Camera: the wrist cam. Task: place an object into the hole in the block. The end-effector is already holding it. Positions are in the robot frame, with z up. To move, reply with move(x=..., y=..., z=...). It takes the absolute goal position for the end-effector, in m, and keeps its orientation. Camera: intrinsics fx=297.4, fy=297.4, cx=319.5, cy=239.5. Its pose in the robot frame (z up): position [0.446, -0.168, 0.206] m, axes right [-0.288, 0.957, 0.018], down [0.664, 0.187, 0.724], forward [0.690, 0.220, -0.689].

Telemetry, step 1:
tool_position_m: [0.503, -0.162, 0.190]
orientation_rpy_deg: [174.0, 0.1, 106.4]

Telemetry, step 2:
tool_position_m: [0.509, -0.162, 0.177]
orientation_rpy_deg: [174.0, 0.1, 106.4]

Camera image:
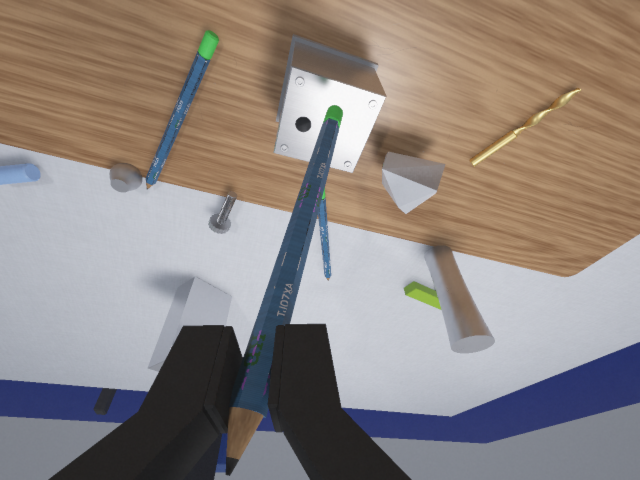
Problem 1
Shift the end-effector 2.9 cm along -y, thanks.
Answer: move(x=0.509, y=-0.191, z=0.177)

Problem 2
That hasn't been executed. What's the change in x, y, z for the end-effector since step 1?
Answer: [0.006, 0.000, -0.013]

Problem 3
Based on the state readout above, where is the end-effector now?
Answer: [0.509, -0.162, 0.177]
